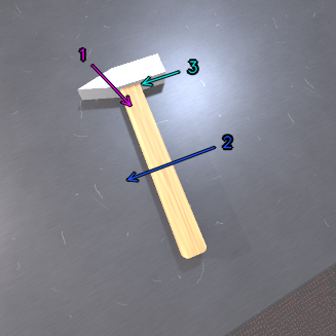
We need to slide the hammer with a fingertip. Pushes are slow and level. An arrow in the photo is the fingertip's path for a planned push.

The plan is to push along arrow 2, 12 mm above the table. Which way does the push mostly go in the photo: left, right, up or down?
left

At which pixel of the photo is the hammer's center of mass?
(132, 87)

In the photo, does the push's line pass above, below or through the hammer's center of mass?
Below it

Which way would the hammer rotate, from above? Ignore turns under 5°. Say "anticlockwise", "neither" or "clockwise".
clockwise
